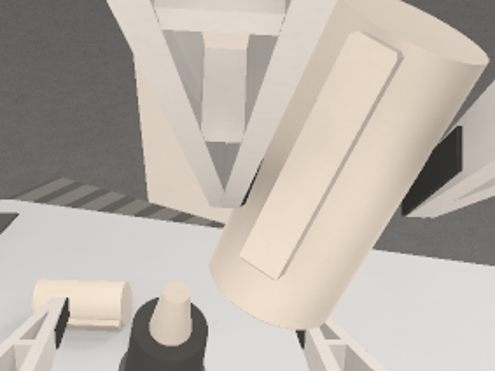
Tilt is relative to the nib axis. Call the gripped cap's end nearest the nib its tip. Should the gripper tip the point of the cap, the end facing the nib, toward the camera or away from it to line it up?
Away from it
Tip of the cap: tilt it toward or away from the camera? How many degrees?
Away, 20°
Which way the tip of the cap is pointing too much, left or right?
It points too much to the left.
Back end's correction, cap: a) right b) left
b
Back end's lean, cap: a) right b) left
a
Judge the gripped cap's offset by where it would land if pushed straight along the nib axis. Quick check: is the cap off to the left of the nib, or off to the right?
It's off to the right.
